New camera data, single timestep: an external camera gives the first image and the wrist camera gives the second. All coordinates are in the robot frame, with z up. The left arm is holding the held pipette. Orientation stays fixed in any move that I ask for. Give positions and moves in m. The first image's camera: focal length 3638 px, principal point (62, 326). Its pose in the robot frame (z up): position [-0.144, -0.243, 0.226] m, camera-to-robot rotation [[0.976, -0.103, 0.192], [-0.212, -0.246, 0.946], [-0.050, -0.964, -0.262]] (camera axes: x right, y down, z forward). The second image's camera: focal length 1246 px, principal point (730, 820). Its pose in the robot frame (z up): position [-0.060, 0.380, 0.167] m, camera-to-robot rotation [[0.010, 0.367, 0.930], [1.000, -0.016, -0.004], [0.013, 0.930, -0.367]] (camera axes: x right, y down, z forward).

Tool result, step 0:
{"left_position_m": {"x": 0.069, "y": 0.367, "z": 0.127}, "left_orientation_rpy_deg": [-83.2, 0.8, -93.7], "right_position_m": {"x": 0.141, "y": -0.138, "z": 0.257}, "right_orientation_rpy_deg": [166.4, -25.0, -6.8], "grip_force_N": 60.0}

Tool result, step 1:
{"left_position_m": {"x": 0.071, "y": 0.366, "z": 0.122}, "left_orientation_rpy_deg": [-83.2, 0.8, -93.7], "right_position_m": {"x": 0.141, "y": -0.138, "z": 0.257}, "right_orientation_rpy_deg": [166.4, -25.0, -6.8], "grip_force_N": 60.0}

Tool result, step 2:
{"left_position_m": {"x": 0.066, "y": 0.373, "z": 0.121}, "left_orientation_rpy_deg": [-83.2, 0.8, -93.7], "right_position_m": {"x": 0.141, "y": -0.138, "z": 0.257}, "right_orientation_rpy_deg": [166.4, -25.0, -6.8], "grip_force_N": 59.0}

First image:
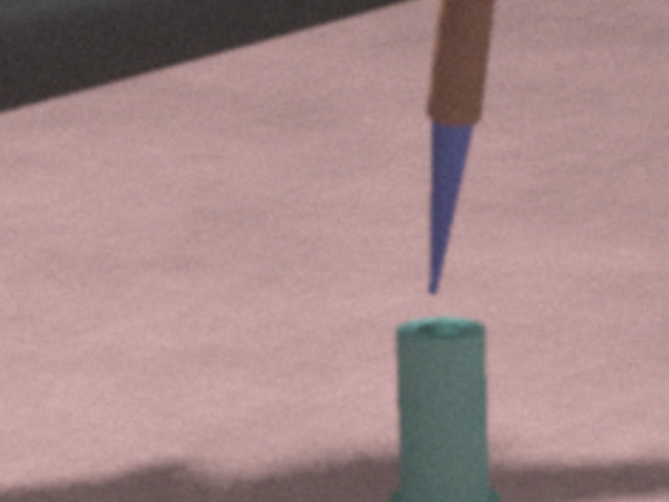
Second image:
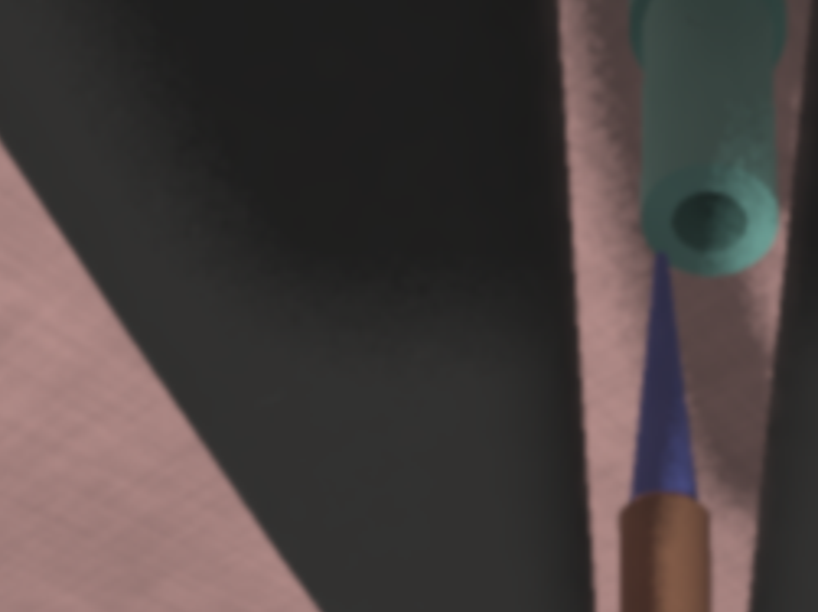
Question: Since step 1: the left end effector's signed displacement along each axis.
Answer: {"x": -0.005, "y": 0.007, "z": -0.001}
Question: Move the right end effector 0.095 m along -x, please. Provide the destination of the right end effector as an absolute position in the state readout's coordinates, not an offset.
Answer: {"x": 0.046, "y": -0.138, "z": 0.257}
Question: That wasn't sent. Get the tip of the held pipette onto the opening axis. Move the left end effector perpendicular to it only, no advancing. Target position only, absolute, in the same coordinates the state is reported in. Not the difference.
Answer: {"x": 0.069, "y": 0.379, "z": 0.121}
